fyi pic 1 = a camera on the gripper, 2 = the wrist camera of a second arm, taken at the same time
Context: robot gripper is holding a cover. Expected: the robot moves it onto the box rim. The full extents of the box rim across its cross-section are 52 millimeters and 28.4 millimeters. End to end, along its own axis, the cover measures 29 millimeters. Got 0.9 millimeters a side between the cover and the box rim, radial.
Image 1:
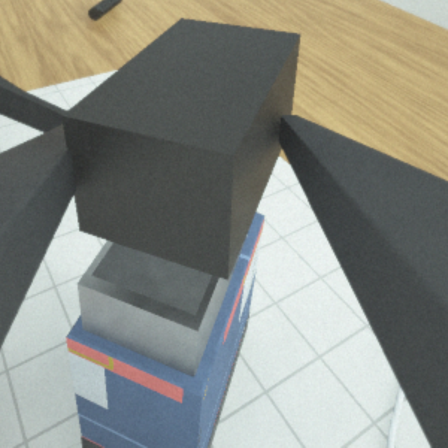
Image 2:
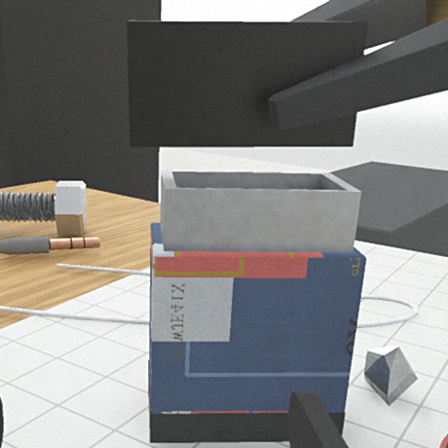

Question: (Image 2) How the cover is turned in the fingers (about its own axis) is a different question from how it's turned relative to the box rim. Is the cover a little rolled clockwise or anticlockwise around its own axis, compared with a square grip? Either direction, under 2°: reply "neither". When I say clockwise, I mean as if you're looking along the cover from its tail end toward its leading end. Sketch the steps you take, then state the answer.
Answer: Across its leading end, its midline runs from (131, 136) to (335, 135)
Square in the fingers, that would run from (138, 143) to (317, 129)
So it's rolled about 23° clockwise
Answer: clockwise

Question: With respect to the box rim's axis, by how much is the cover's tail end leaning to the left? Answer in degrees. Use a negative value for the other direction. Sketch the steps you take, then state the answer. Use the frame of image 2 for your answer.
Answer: Leading end at (234, 135)
20 mm back along its center line: (237, 59)
If it were straight, that would be at (238, 59)
The difference has a component of 1.2 px to the left
At about 3.76 px/mm, that's 1.2 / 3.76 = 0.3 mm
Its tail end leans asin(0.3 / 20) = 1° that way, so its leading end points to the right
Answer: 1

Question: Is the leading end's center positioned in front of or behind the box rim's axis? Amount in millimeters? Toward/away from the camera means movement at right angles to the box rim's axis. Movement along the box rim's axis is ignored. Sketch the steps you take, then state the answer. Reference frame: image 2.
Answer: Image 2: leading end at (234, 135), box rim at (254, 180)
Image 1: leading end at (199, 173), box rim at (181, 222)
Let g be the gap along the axis, d the offset away from image 2's camera, and s the offset to the right in image 2
s ≈ -6.5 mm
In image 2 it looks 11.9 mm out along the axis: 0.98 g + 0.18 d = 11.9
In image 1 it looks 4.2 mm across the axis (right is positive): 0.86 d - 0.5 s = 4.2
Solving: g = 11.9 mm, d = 1.1 mm
Answer: 1.1 mm behind

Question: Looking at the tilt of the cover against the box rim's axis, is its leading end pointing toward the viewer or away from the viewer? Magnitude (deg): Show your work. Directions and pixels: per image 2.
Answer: If it were straight, the cover would be seen about 84° from end-on
It's seen about 80° from end-on
Its tail end leans 84 - 80 = 4° toward the viewer, so its leading end points away from the viewer
Answer: 4° away

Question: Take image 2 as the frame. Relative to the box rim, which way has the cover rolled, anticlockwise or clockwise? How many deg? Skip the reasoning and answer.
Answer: 1° clockwise

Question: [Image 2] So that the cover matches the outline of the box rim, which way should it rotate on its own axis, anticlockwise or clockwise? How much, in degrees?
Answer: 1° anticlockwise
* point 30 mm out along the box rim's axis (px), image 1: (185, 125)
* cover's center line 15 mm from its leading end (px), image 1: (200, 122)
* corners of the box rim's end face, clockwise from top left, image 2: (161, 170), (330, 172), (361, 191), (164, 188)
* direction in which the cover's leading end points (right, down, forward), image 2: [0.00, 0.91, 0.41]
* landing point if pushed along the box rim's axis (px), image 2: (231, 178)
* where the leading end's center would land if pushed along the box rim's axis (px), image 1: (197, 208)

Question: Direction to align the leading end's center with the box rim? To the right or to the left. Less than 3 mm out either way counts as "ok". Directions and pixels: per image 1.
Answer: left

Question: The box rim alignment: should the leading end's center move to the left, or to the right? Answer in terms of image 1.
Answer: left
